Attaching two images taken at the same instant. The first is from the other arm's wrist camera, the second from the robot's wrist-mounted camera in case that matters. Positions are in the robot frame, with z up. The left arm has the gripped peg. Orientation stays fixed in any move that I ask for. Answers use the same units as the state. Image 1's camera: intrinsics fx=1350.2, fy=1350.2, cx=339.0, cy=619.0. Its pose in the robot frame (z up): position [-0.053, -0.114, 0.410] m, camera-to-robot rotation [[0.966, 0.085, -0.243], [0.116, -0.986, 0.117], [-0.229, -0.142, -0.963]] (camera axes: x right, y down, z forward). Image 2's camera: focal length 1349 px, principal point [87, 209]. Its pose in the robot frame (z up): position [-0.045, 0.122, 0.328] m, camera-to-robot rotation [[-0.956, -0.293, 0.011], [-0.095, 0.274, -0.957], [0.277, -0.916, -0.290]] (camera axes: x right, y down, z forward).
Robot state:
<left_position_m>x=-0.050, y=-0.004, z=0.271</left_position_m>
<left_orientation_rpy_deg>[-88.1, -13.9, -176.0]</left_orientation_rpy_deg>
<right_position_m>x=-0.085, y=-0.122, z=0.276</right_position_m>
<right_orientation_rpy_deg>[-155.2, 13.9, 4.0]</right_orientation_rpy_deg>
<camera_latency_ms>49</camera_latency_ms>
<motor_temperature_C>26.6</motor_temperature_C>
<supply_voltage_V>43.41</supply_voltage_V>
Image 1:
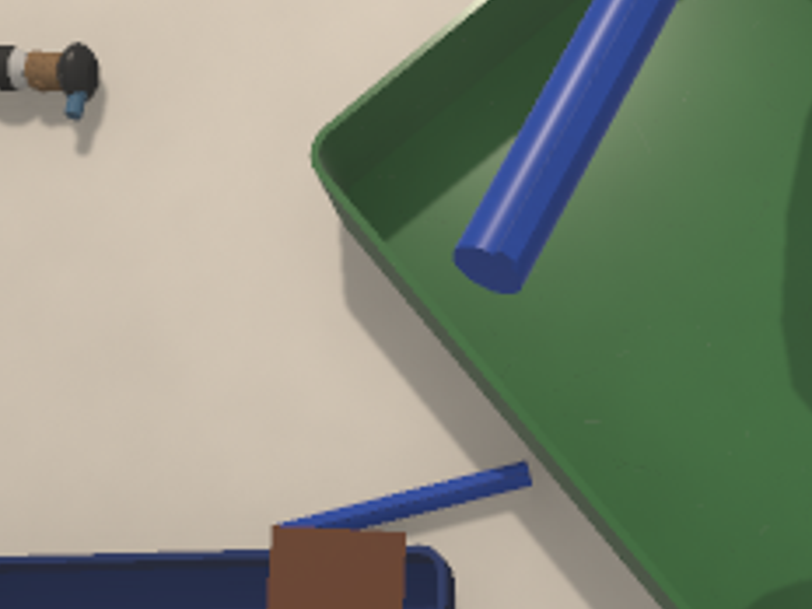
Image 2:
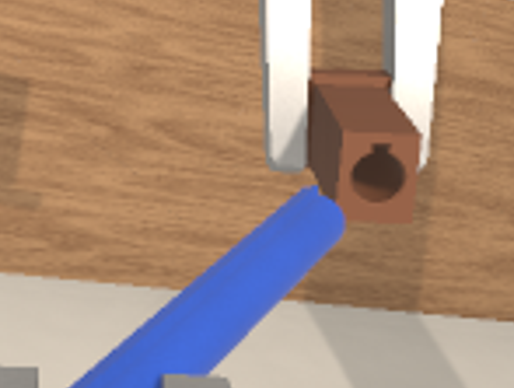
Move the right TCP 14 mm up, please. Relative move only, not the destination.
x=0.000, y=0.000, z=0.014
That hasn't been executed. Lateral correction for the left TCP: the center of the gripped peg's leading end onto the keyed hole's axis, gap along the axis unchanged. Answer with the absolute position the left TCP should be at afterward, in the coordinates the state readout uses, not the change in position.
x=-0.064, y=-0.005, z=0.272
